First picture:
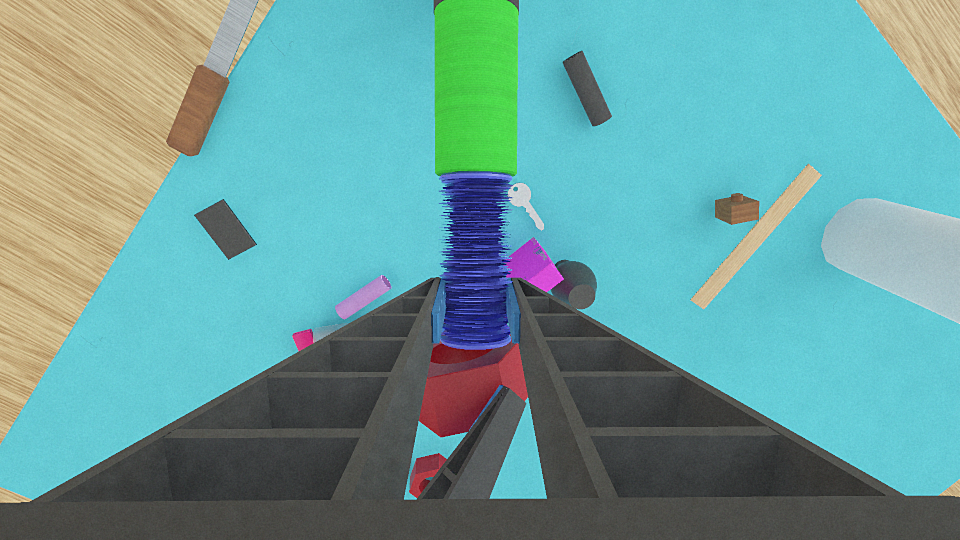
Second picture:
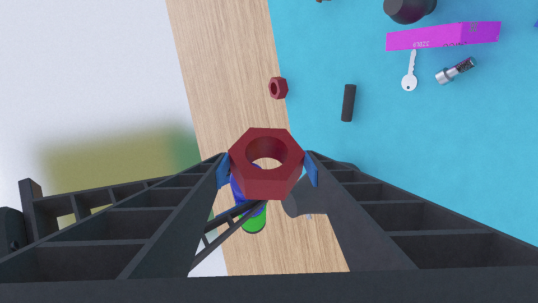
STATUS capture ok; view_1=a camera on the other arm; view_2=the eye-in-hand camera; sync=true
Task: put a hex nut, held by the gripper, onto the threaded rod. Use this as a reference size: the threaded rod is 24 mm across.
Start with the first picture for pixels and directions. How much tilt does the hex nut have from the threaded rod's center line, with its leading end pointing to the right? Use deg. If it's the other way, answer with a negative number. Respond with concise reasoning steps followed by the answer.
Leading end at (461, 348)
20 mm back along its center line: (472, 401)
If it were straight, that would be at (461, 404)
The difference has a component of 10.7 px to the right
At about 2.83 px/mm, that's 10.7 / 2.83 = 3.8 mm
Its back end leans asin(3.8 / 20) = 11° that way, so its leading end points to the left
Answer: -11
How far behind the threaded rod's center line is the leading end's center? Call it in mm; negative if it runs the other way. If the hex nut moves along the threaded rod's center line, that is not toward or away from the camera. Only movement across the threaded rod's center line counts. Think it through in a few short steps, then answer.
The first picture: leading end at (461, 348), threaded rod at (475, 341)
The second picture: leading end at (266, 172), threaded rod at (247, 178)
Let g be the gap along the axis, d the offset away from the first picture's camera, and s the offset to the right in the first picture
s ≈ -4.8 mm
In the first picture it looks 2.7 mm out along the axis: 0.97 g - 0.24 d = 2.7
In the second picture it looks 11.9 mm across the axis (right is positive): 0.93 d - 0.36 s = 11.9
Solving: g = 5.5 mm, d = 10.9 mm
Answer: 10.9
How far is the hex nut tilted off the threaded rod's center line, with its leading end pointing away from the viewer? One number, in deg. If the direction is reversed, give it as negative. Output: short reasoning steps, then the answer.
Leading end at (461, 348)
20 mm back along its center line: (472, 401)
If it were straight, that would be at (461, 404)
The difference has a component of 2.2 px away from the viewer
At about 1.05 px/mm, that's 2.2 / 1.05 = 2.1 mm
Its back end leans asin(2.1 / 20) = 6° that way, so its leading end points toward the viewer
Answer: -6
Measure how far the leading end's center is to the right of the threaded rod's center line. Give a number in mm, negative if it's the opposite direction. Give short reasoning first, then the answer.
Leading end at (461, 348), threaded rod at (475, 341)
Gap along the axis ≈ 5.4 mm
Pushed straight on, it lands at (461, 333)
Its miss has a component of 14.2 px to the left
Scale that way ≈ 2.98 px/mm
Offset = 14.2 / 2.98 = 4.8 mm
Answer: -4.8
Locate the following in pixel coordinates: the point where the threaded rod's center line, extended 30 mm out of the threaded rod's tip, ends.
(475, 430)
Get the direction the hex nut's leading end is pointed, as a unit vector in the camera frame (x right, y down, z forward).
[-0.18, -0.97, -0.18]
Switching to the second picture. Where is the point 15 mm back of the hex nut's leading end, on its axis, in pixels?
(266, 157)
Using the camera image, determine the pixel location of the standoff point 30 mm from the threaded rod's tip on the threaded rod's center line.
(245, 156)
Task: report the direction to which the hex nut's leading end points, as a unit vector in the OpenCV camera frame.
[-0.03, 0.66, 0.75]
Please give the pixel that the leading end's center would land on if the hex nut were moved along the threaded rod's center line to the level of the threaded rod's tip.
(266, 176)
